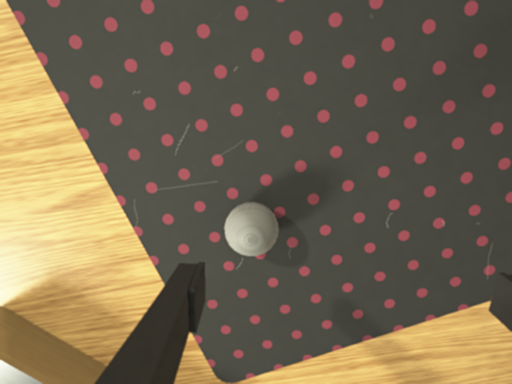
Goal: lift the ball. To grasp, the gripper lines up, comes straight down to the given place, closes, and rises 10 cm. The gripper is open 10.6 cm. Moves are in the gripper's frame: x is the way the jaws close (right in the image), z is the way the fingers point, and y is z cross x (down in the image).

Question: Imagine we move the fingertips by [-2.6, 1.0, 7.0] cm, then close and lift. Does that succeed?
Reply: Yes.

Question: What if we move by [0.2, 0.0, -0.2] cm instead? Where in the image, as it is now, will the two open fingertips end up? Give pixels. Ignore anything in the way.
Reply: [208, 285] and [501, 295]
